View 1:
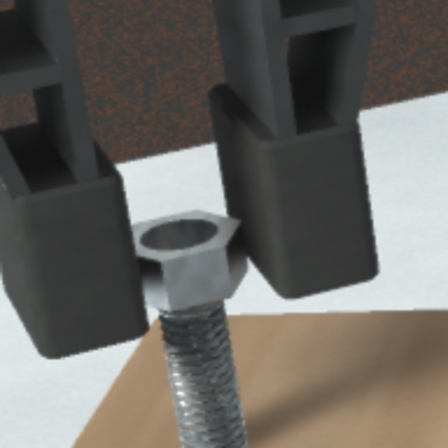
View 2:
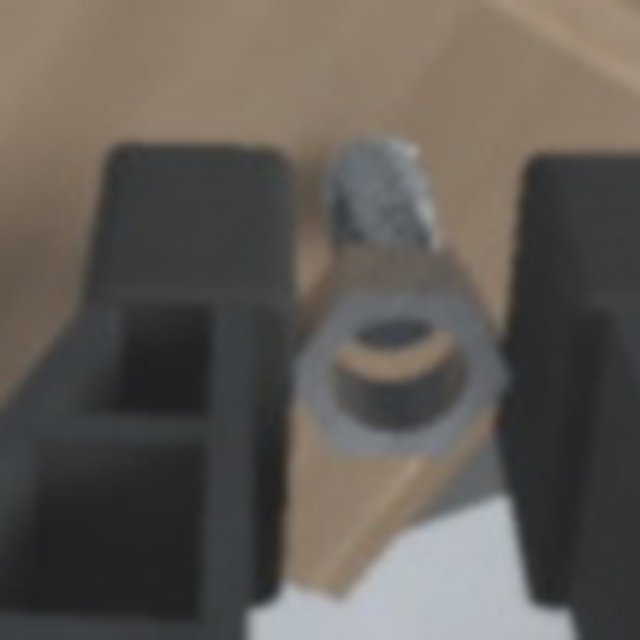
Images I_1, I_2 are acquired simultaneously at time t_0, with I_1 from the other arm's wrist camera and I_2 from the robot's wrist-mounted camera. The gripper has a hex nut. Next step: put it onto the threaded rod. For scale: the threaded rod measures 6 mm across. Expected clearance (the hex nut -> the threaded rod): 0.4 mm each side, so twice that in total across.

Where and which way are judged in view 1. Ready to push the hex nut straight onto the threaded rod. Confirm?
Yes. It's lined up and straight, so guide it straight on.
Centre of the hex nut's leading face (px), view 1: [188, 287]
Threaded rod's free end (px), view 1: [190, 300]
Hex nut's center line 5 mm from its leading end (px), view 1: [179, 235]
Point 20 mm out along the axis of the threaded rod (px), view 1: [154, 90]
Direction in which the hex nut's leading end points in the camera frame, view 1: [0.04, 0.91, 0.41]
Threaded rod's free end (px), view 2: [392, 308]
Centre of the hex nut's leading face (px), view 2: [392, 323]
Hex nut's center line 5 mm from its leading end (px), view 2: [398, 376]
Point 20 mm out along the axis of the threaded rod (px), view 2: [421, 545]
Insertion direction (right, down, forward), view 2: [0.03, -0.31, 0.95]
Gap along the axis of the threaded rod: 1.3 mm
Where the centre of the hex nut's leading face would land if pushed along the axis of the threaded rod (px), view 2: [390, 311]
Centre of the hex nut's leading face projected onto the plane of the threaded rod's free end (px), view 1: [190, 300]
